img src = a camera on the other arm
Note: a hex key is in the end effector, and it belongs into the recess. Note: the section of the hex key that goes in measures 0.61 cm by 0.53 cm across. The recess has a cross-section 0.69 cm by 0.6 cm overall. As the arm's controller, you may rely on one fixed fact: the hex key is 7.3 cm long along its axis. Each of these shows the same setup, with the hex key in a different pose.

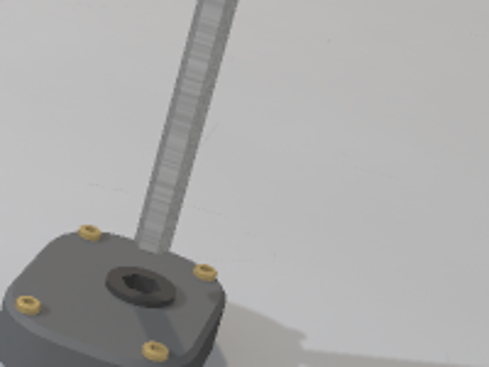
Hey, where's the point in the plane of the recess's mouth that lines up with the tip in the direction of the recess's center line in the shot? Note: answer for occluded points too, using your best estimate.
(141, 283)

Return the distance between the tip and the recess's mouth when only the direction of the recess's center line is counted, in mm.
7

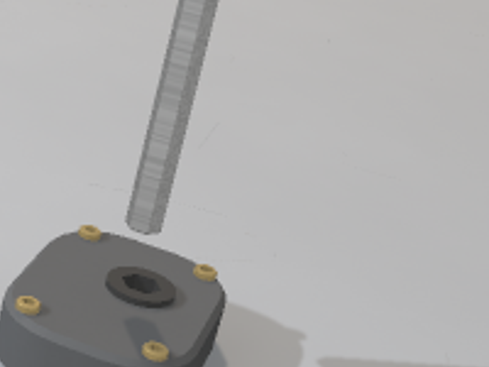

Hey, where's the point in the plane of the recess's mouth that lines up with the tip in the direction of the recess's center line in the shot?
(127, 286)

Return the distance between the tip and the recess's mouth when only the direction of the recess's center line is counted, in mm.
11

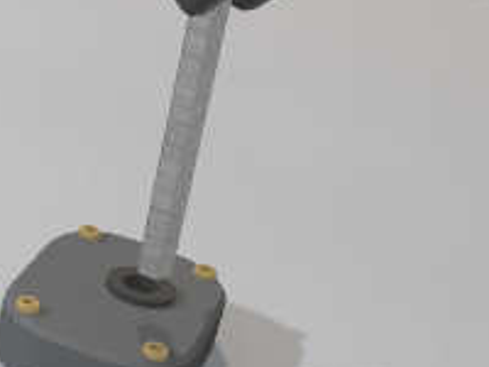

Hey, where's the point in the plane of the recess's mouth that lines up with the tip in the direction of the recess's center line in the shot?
(145, 304)

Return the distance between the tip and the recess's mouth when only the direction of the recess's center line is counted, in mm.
6

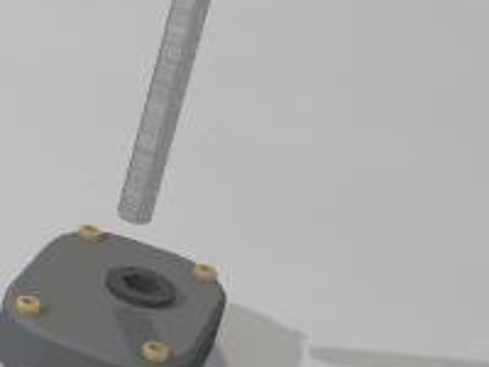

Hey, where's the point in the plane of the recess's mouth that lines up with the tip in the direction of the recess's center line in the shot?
(117, 276)

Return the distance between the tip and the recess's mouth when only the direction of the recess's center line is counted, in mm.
11

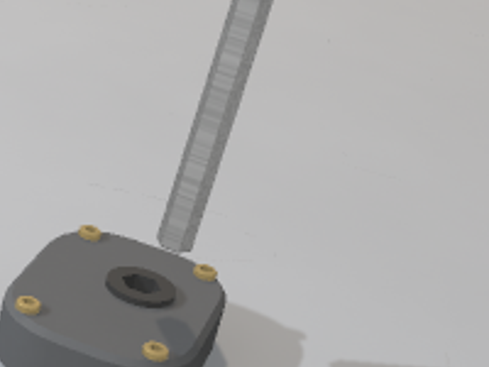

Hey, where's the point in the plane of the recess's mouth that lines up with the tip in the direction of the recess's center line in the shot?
(160, 292)

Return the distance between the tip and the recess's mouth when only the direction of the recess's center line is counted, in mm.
9
